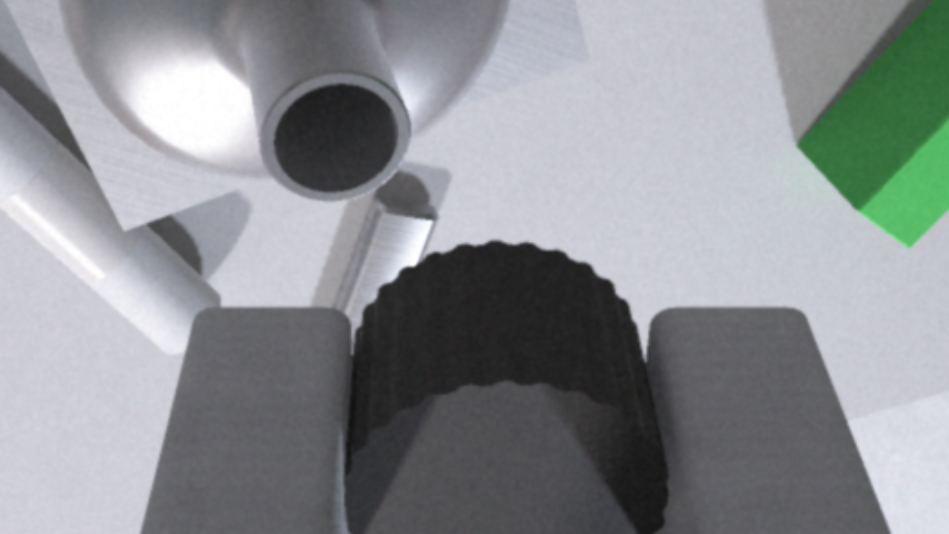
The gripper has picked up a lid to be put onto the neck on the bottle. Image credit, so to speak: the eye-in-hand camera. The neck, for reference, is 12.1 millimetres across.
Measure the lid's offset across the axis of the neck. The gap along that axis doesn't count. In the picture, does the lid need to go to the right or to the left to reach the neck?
It needs to go to the left.
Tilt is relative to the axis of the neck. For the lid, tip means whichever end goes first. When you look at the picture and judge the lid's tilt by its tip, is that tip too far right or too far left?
The tip is too far right.
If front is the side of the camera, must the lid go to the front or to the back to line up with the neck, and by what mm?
To the front, 2.1 mm.
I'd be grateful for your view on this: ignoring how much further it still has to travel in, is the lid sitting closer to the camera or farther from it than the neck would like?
farther
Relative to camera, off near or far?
Far
